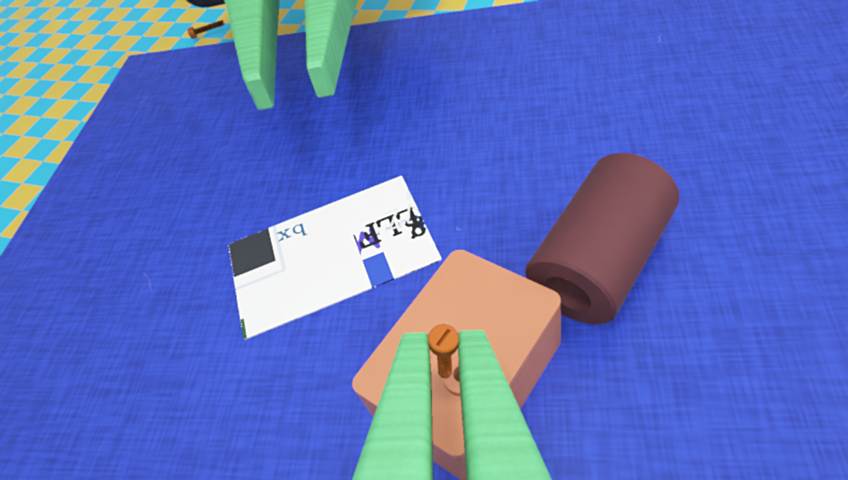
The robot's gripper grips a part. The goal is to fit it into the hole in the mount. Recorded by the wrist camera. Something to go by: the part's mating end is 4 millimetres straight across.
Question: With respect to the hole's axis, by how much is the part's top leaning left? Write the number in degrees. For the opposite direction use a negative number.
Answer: -6
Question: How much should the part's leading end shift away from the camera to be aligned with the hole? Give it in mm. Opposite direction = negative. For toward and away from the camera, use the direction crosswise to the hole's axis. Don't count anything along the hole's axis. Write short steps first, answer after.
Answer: Leading end at (445, 372), hole at (461, 373)
Gap along the axis ≈ 10.8 mm
Pushed straight in, it lands at (450, 387)
Its miss has a component of 9.6 px towards the camera
Scale that way ≈ 3.12 px/mm
Offset = 9.6 / 3.12 = 3.1 mm
Final answer: +3.1
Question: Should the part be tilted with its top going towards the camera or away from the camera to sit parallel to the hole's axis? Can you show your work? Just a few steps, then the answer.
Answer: If it were straight, the part would be seen about 27° from end-on
It's seen about 20° from end-on
Its top leans 27 - 20 = 7° towards the camera, so its leading end points away from the camera
Final answer: away
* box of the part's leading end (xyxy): [437, 365, 452, 379]
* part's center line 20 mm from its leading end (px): (443, 343)
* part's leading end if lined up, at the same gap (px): (456, 357)
